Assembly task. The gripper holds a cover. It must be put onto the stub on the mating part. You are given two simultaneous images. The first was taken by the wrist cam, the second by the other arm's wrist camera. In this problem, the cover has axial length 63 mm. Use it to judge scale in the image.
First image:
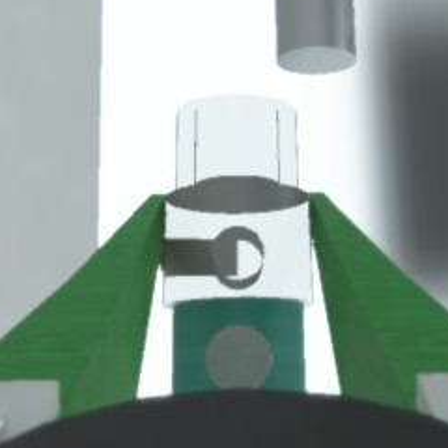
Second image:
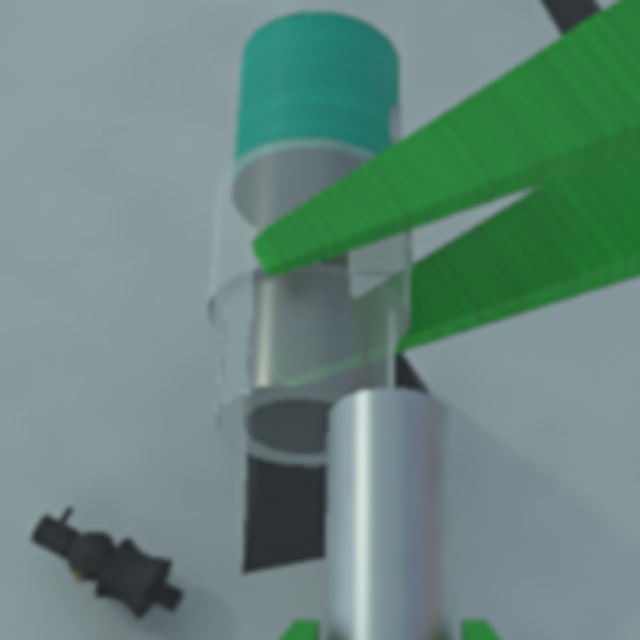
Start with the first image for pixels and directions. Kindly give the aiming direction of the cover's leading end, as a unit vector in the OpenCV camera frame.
[-0.02, -0.94, 0.34]
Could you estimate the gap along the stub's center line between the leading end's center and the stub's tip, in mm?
6 mm
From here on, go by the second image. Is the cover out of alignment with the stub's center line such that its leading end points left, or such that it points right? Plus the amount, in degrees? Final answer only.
Left, 1 degree
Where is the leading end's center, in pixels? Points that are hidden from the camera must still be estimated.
x=304, y=427
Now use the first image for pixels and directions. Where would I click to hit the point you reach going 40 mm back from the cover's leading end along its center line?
x=238, y=318
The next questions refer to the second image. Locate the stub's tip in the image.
x=390, y=417
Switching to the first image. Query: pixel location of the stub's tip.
x=316, y=61
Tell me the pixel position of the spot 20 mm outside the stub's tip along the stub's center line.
x=319, y=163
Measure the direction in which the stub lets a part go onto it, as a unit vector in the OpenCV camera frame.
[-0.01, -0.95, 0.32]
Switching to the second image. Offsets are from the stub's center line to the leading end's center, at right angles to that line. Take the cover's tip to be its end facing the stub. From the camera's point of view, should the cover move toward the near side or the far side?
Toward the near side.
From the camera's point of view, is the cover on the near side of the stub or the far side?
The far side.
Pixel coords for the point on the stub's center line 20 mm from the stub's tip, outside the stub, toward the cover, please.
x=390, y=283
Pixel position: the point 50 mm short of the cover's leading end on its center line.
x=318, y=131
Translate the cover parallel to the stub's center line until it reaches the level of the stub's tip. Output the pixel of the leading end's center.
x=302, y=470
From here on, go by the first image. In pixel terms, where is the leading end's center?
x=236, y=113
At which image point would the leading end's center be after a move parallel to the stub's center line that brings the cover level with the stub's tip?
x=236, y=82
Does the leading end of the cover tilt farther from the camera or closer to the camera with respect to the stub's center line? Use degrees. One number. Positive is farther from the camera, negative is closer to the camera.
1
